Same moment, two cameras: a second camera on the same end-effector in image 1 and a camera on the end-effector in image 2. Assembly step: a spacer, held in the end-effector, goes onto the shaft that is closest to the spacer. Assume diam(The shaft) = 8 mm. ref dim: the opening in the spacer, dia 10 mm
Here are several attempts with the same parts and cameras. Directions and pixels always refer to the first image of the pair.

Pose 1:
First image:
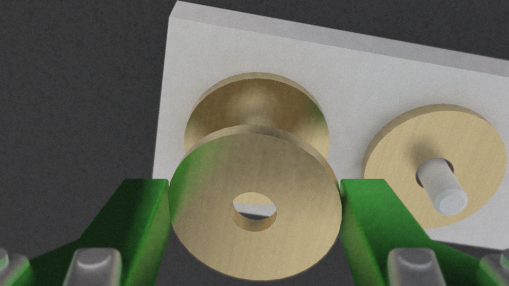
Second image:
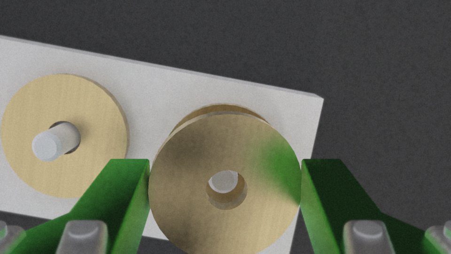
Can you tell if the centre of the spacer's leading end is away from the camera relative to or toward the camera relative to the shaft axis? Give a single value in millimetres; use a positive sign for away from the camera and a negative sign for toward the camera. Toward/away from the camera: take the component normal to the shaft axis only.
1
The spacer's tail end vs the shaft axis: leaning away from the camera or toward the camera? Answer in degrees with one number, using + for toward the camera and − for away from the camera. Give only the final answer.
3
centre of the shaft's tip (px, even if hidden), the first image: (257, 175)

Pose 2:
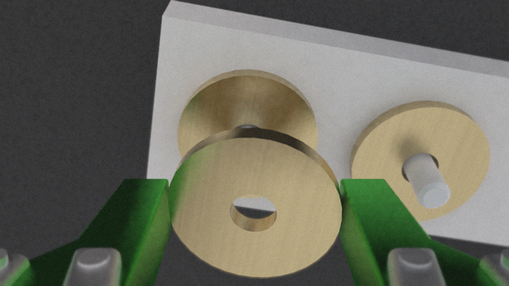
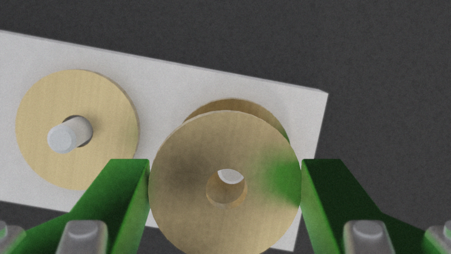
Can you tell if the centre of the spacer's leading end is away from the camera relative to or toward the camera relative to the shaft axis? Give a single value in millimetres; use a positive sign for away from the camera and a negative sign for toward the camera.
0
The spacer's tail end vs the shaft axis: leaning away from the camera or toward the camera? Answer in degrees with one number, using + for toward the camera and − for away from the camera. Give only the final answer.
-1
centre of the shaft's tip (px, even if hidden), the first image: (246, 168)
